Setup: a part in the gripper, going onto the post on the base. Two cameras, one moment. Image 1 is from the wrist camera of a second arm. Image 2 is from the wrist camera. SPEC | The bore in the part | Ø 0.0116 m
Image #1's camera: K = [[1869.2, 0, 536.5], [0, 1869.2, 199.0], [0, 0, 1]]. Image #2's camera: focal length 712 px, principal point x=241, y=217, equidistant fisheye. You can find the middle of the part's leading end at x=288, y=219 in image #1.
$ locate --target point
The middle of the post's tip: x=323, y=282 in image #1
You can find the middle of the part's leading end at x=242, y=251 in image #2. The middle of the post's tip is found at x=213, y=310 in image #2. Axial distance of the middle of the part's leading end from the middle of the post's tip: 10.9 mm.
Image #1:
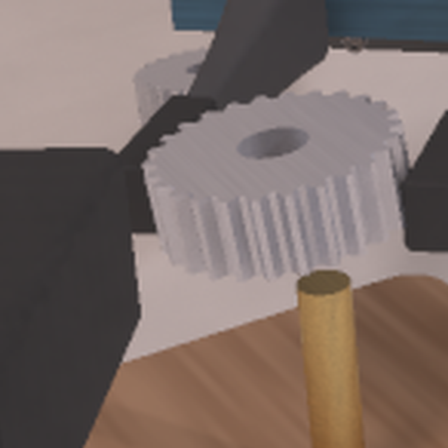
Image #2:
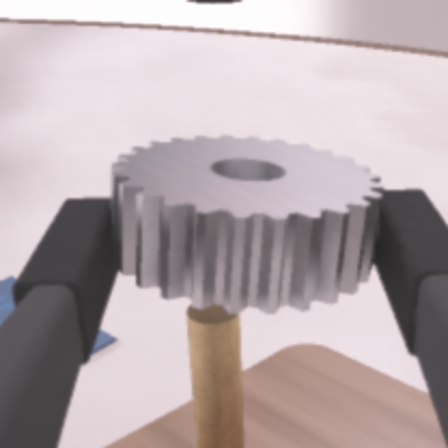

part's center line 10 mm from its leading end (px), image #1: x=277, y=163
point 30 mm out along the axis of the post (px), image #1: x=308, y=113
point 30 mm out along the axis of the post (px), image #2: x=204, y=135
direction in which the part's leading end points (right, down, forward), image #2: [-0.07, 0.93, 0.36]
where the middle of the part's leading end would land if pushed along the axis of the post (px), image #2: x=243, y=311
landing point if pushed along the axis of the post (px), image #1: x=294, y=278

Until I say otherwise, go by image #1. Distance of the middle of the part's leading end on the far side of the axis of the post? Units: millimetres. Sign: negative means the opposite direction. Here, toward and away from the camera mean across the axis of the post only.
2.3

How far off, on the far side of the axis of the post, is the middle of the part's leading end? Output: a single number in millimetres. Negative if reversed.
2.3

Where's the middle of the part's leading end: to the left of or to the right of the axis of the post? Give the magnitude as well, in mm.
left, 4.6 mm

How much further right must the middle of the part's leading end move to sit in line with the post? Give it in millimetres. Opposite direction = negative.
4.6

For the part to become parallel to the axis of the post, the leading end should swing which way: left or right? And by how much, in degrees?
left, 6 degrees

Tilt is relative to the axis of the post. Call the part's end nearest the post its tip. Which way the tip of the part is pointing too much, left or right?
It points too much to the right.

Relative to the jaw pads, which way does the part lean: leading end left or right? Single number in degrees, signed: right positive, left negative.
5
